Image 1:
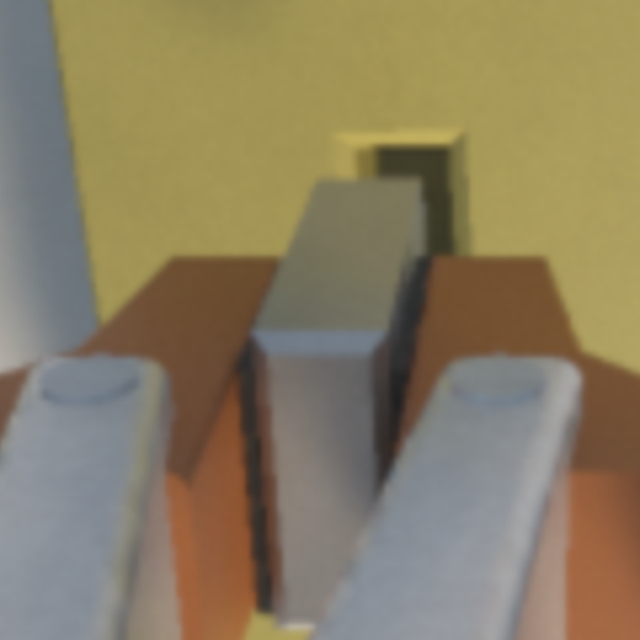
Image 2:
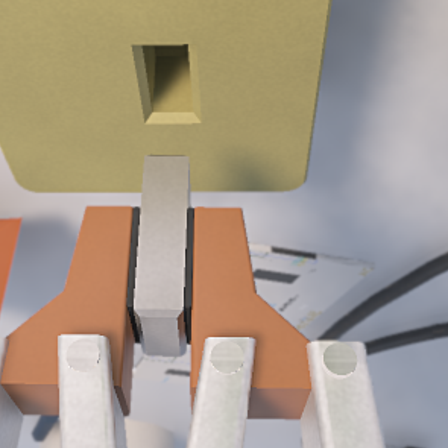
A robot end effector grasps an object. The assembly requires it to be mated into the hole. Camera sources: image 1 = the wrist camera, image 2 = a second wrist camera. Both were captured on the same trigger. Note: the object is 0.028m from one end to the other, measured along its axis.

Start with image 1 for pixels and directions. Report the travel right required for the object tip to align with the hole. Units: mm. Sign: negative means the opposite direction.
1.6
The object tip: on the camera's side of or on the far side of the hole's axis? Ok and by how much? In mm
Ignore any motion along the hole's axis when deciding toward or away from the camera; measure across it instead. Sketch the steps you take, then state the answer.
Image 1: tip at (376, 298), hole at (407, 261)
Image 2: tip at (169, 182), hole at (168, 86)
Let g be the gap along the axis, d the offset away from image 1's camera, and s the offset to the right in image 1
s ≈ -1.6 mm
In image 1 it looks 3.1 mm out along the axis: 0.37 g + 0.93 d + 0.02 s = 3.1
In image 2 it looks 15.9 mm out along the axis: 0.79 g - 0.61 d - 0.12 s = 15.9
Solving: g = 17.2 mm, d = -3.5 mm
=> camera's side, 3.5 mm
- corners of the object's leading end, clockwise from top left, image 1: (332, 186), (410, 185), (418, 404), (344, 404)
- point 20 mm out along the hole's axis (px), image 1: (383, 363)
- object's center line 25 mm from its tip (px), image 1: (333, 470)
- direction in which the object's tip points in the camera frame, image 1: [-0.01, -0.37, 0.93]
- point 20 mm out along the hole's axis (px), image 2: (164, 184)
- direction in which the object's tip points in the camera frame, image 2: [0.03, -0.86, 0.50]
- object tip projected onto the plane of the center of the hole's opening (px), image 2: (173, 100)
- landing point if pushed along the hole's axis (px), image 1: (398, 217)
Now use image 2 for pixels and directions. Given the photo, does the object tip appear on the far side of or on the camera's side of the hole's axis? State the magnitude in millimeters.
far side, 3.8 mm
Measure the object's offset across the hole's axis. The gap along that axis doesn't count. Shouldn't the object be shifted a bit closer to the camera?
Yes
